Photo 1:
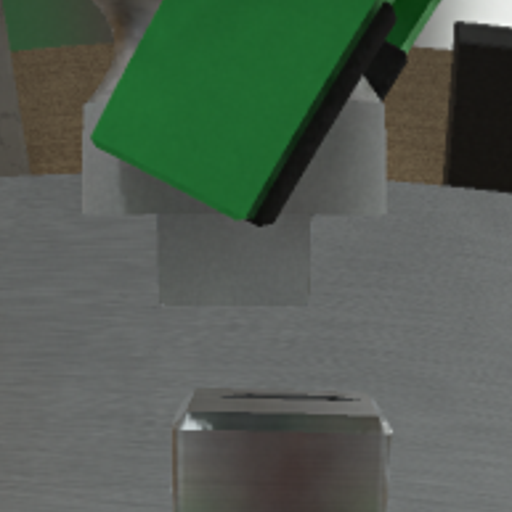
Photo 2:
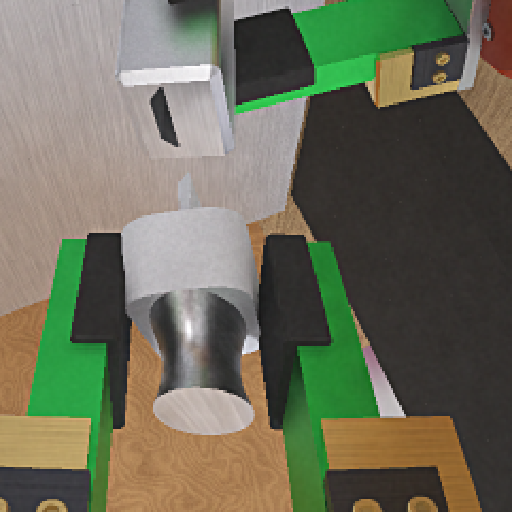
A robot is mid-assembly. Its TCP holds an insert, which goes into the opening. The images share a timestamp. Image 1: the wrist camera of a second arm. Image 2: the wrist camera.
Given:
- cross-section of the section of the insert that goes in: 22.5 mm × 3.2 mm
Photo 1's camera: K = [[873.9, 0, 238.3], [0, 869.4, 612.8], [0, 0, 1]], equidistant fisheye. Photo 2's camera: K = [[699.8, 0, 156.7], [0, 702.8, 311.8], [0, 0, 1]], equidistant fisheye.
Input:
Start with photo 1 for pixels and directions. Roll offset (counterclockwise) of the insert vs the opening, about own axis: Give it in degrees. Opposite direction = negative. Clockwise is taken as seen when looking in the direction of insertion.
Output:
+2

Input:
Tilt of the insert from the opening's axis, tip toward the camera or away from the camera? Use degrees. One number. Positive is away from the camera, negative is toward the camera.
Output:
+6

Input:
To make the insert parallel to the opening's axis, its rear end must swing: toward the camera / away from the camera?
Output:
away

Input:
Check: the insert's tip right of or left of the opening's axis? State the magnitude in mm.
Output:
left, 9.0 mm

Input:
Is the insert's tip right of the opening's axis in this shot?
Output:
no

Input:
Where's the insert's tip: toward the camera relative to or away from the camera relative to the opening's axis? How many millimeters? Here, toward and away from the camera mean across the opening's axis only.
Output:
toward, 5.4 mm
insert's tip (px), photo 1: [234, 304]
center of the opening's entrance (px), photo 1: [290, 397]
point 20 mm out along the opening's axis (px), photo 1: [293, 274]
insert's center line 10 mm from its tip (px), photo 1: [234, 239]
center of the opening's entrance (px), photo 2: [163, 119]
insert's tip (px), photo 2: [191, 197]
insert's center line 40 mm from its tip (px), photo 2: [202, 369]
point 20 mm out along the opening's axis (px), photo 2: [158, 195]
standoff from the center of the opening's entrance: 15.6 mm
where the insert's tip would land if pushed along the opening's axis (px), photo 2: [193, 140]
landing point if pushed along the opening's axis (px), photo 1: [233, 402]
